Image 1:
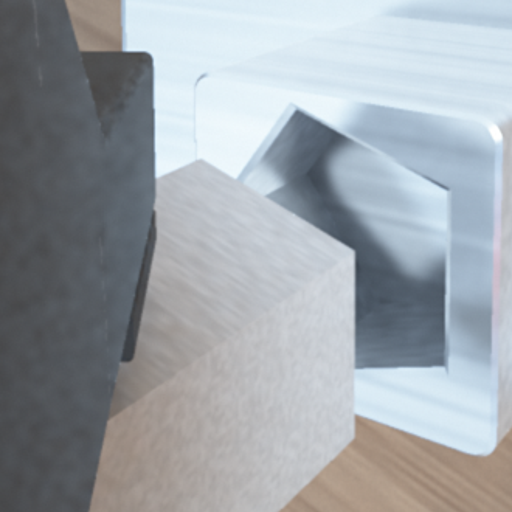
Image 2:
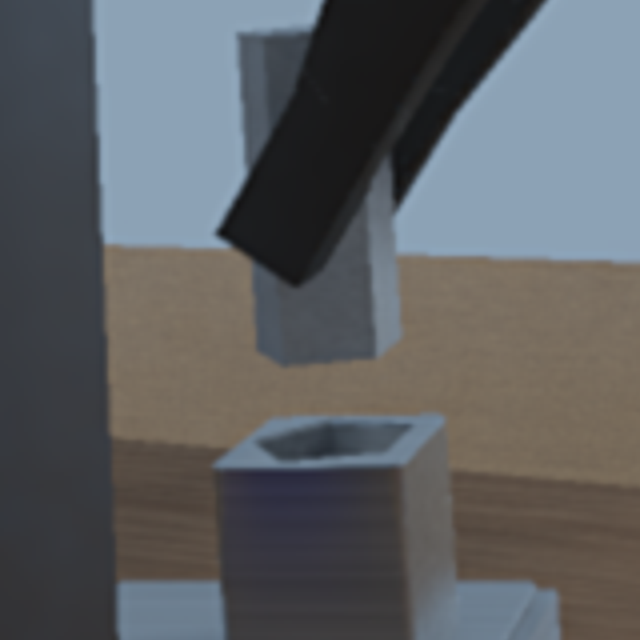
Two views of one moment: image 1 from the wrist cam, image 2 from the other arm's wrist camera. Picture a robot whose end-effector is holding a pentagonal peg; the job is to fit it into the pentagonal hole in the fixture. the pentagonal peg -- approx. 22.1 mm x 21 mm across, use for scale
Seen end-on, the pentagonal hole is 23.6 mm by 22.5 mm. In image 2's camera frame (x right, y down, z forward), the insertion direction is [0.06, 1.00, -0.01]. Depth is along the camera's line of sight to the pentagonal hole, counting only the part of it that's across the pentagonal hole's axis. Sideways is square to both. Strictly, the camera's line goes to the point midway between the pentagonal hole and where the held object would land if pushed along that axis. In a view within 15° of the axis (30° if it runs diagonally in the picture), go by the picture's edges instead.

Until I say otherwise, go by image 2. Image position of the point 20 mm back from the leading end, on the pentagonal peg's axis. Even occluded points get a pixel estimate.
[321, 217]
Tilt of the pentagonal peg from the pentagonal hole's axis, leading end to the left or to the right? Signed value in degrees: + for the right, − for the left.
0
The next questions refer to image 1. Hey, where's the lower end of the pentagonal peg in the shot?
[242, 310]
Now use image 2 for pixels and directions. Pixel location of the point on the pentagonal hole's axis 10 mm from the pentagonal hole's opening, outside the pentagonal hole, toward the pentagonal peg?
[329, 373]
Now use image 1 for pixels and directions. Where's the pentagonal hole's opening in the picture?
[331, 253]
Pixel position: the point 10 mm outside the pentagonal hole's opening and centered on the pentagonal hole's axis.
[266, 297]
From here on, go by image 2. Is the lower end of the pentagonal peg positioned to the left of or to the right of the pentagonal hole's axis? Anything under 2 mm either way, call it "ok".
ok
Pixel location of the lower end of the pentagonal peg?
[329, 349]
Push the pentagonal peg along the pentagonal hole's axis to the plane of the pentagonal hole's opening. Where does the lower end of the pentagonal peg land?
[335, 438]
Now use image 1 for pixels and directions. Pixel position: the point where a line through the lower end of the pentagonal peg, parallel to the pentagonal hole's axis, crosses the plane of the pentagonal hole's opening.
[333, 250]
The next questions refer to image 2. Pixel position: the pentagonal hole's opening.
[333, 439]
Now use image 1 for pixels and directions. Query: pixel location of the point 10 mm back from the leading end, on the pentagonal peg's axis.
[157, 367]
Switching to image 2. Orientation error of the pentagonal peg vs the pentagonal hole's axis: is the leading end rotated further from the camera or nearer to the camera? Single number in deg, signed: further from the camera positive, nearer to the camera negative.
0
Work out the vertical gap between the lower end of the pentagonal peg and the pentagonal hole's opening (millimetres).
13 mm
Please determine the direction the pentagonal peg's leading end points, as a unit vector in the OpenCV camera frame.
[0.06, 1.00, -0.01]
